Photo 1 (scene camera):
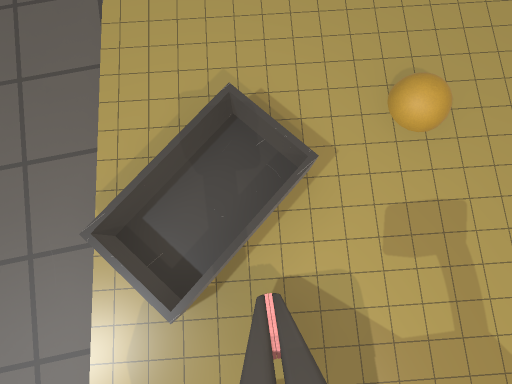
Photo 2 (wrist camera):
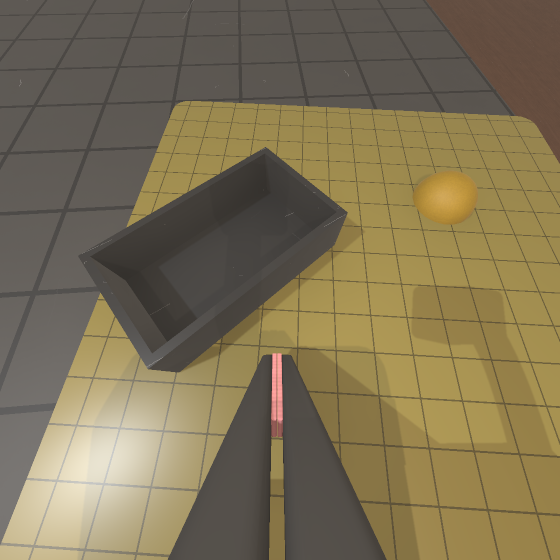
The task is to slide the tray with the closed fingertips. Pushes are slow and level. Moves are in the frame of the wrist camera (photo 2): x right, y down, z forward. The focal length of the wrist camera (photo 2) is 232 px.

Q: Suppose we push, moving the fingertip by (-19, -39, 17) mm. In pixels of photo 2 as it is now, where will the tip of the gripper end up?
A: (240, 273)

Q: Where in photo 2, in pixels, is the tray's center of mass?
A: (227, 253)

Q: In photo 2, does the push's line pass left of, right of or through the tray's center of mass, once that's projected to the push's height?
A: Through it

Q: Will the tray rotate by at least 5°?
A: No

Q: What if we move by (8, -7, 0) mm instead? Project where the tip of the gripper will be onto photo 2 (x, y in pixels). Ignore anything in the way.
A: (294, 344)
